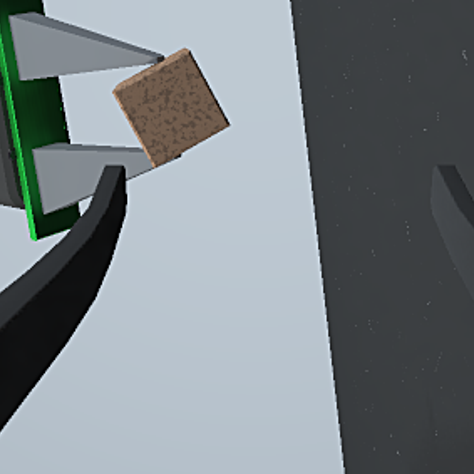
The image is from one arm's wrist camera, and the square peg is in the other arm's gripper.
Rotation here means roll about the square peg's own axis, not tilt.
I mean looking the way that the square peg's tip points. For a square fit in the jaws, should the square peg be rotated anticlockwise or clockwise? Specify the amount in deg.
18° anticlockwise
